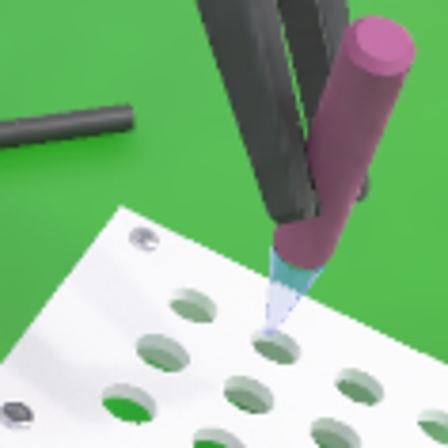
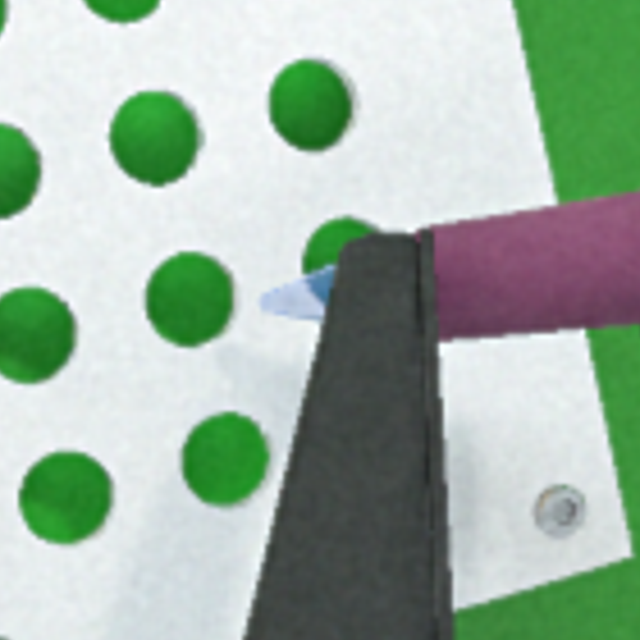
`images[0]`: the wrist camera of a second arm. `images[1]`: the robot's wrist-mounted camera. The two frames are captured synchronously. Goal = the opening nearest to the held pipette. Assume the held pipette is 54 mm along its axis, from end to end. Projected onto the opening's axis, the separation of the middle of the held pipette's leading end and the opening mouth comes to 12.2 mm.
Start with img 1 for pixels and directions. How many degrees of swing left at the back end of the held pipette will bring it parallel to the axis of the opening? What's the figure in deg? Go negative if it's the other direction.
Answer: -1

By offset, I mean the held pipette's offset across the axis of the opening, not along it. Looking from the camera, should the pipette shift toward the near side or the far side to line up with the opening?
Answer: Far side

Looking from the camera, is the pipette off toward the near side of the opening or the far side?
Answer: Near side

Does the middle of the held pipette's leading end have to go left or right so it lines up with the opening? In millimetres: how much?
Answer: Right, 0.9 mm

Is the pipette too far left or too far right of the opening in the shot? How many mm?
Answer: Left, 0.9 mm

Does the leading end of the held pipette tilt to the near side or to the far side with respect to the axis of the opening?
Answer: Far side

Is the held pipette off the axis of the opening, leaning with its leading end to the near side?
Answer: No
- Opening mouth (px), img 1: (249, 394)
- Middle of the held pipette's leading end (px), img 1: (269, 331)
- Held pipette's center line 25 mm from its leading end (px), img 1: (315, 212)
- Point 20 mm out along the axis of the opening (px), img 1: (301, 275)
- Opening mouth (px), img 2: (192, 299)
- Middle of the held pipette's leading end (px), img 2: (266, 303)
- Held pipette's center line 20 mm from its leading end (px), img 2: (445, 282)
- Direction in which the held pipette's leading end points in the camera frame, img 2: [-0.58, 0.21, 0.79]
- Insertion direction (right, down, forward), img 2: [-0.27, 0.16, 0.95]
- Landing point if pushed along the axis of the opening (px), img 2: (228, 301)
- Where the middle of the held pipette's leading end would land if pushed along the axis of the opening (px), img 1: (238, 403)
